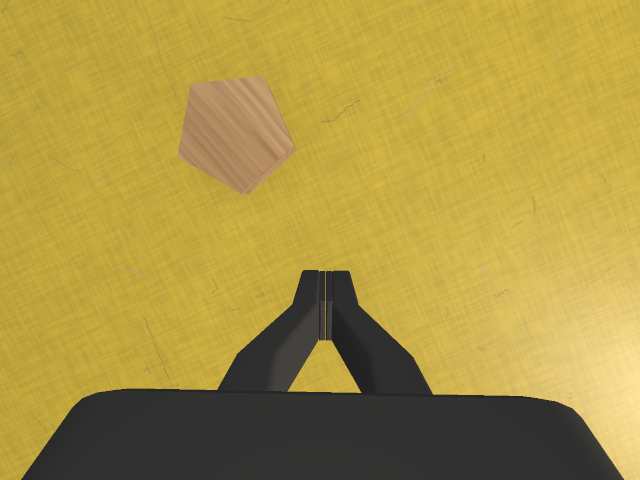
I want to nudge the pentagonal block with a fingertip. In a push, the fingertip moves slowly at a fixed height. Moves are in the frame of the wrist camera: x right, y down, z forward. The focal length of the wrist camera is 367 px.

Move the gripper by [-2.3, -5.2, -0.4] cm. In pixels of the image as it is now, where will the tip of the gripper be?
[263, 149]

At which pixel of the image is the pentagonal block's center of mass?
[237, 135]

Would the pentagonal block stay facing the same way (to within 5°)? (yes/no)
no

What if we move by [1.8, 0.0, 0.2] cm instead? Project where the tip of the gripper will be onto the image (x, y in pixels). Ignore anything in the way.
[372, 288]
